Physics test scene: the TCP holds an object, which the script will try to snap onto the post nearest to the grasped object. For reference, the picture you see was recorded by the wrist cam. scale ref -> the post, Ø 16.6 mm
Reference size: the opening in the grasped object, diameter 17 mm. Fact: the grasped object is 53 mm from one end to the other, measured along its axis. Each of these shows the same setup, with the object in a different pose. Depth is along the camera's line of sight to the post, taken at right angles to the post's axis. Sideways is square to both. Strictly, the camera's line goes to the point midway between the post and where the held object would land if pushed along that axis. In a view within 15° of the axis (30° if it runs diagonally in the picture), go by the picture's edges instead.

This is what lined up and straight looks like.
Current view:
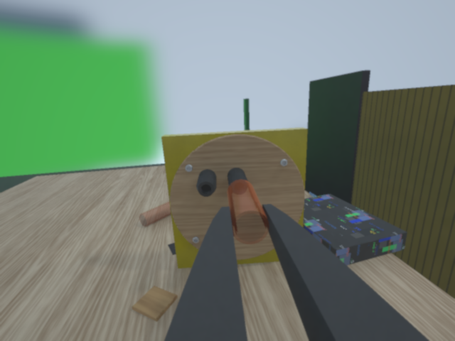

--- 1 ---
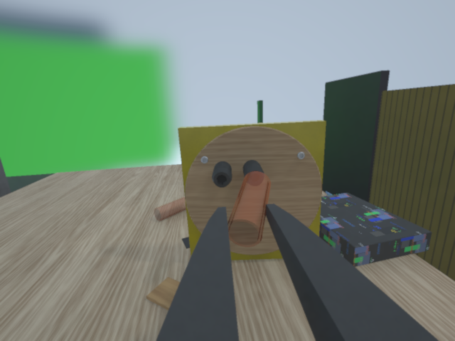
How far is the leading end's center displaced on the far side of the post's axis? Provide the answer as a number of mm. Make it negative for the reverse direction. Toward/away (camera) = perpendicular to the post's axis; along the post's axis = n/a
-0.1
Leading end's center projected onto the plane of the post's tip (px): (255, 178)

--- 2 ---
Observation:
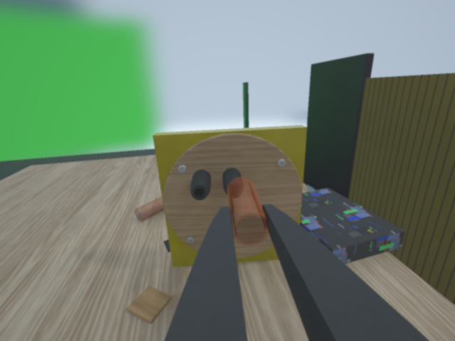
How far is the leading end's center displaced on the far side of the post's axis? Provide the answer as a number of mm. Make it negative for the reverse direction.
-1.5
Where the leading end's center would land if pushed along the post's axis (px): (240, 187)

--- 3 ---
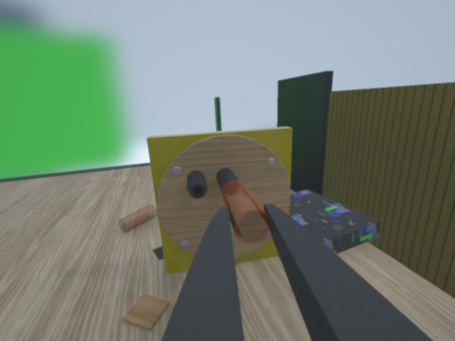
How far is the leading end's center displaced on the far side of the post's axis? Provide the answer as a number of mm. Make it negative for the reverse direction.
0.1
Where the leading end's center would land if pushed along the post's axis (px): (231, 187)

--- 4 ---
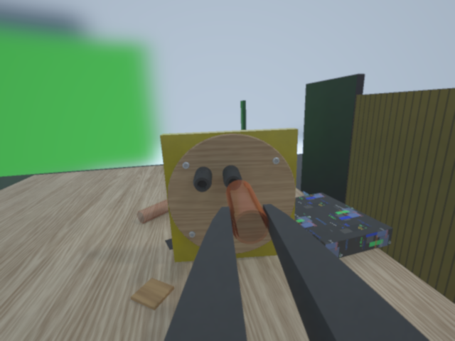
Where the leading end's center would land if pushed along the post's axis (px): (236, 183)

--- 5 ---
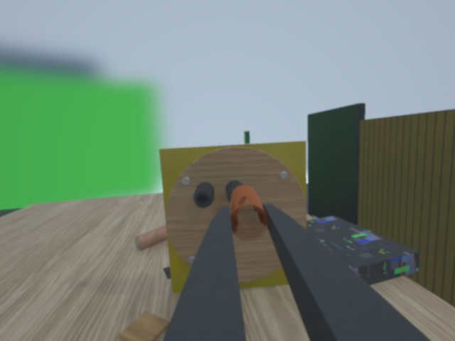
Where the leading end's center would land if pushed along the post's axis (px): (243, 197)

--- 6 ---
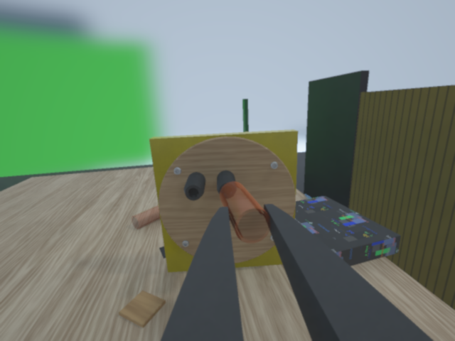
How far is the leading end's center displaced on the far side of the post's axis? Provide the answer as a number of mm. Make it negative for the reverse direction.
0.6
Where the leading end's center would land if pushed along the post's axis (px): (232, 190)

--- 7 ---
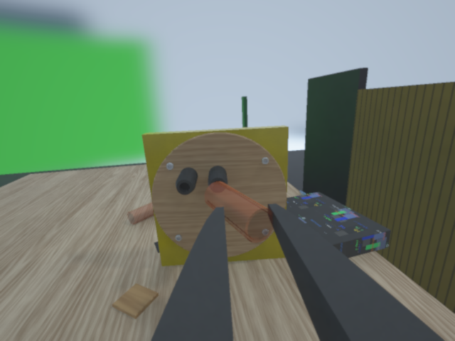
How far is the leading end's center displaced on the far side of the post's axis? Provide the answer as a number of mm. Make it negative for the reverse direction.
1.4
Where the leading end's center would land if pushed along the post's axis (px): (216, 187)
